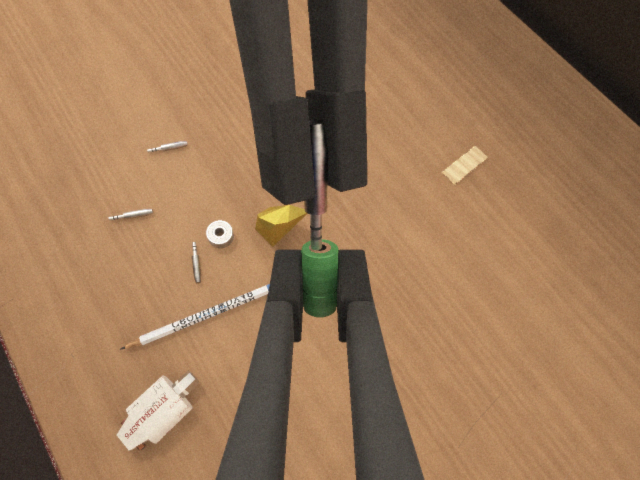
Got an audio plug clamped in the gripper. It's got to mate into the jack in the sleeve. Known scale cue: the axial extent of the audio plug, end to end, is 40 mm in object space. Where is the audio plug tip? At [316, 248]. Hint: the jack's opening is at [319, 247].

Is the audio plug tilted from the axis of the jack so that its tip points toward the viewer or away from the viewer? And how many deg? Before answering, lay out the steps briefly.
If it were straight, the audio plug would be seen about 59° from end-on
It's seen about 55° from end-on
Its tail end leans 59 - 55 = 4° toward the viewer, so its tip points away from the viewer
Final answer: Away, 4°
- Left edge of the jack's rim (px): [313, 247]
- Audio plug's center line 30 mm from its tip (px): [315, 157]
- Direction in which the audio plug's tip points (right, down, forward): [0.00, 0.83, 0.56]
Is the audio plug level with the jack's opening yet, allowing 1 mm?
Yes
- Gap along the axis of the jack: 0.2 mm
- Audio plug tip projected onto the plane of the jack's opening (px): [316, 248]
